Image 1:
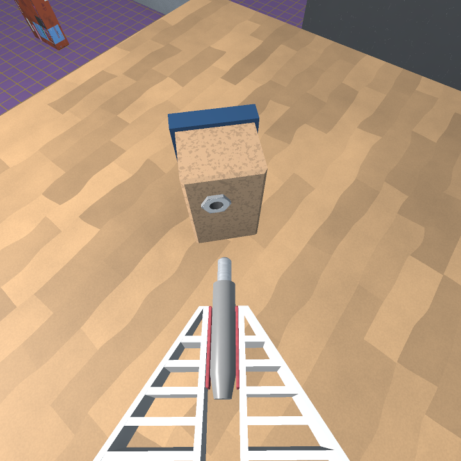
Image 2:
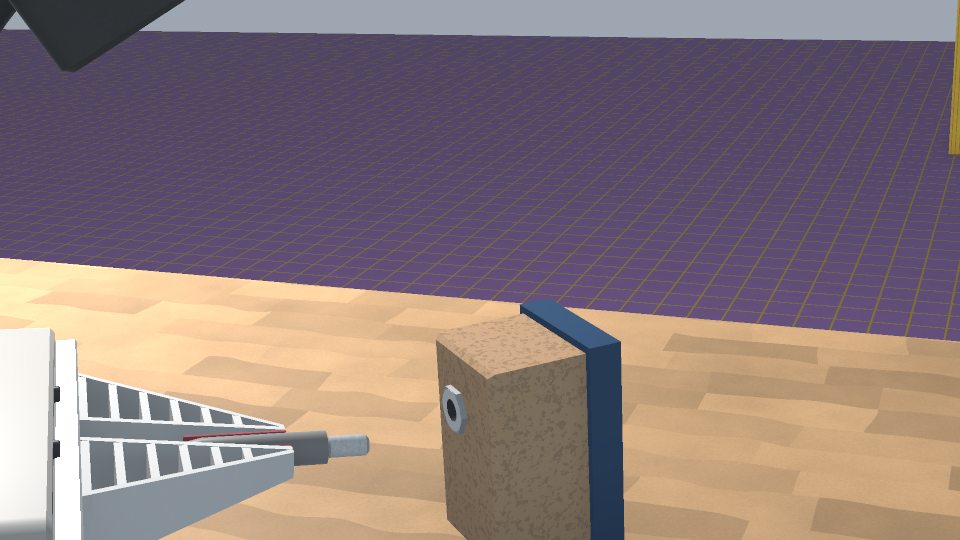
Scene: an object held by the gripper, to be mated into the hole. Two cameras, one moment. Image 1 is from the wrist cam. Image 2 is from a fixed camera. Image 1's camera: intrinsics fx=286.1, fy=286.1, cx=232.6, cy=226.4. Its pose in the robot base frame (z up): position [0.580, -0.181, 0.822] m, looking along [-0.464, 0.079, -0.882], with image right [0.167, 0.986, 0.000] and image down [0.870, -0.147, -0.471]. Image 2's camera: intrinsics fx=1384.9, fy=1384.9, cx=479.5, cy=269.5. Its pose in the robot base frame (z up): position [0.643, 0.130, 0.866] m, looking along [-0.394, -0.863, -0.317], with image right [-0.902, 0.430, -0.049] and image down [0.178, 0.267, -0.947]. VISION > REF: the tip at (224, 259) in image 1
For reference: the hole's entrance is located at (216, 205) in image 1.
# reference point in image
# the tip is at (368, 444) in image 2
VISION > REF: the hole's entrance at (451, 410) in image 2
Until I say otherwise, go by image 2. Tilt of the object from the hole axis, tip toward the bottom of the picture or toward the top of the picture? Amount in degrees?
down, 10°

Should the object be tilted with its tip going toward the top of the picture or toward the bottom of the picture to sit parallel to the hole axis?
up

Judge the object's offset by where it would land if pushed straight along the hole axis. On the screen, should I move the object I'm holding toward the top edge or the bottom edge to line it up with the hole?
top

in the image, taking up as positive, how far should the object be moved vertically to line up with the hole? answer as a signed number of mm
+3.5 mm

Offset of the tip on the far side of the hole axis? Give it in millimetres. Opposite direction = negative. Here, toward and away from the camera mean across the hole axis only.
+1.9

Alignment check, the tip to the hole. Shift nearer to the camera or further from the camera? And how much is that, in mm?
nearer, 1.9 mm

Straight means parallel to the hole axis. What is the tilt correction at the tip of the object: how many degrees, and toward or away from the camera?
6° away from the camera

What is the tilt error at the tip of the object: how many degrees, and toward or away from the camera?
6° toward the camera
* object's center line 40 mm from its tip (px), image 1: (223, 367)
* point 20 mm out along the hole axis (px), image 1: (223, 247)
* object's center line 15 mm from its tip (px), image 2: (310, 448)
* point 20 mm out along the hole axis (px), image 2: (380, 427)
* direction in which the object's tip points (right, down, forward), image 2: [0.96, -0.03, 0.28]
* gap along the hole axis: 23.7 mm
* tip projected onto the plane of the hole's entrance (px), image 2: (452, 424)
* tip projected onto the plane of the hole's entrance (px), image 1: (216, 210)
